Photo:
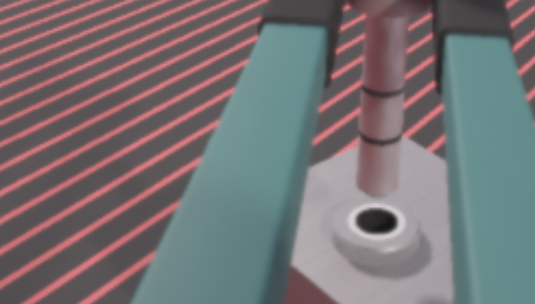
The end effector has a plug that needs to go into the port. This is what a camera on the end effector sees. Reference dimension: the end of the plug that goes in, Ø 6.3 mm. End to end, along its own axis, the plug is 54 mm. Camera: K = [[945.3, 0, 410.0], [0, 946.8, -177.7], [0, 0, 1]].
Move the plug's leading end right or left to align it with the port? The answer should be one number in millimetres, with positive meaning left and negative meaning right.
-0.3
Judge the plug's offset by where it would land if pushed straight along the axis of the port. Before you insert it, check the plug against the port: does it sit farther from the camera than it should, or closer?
Closer
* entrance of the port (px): (376, 221)
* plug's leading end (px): (376, 188)
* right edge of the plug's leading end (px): (391, 189)
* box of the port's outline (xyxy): [354, 207, 398, 235]
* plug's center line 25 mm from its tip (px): (386, 33)
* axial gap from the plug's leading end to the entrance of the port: 7.6 mm
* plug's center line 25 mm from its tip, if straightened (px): (386, 33)
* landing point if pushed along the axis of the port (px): (374, 234)
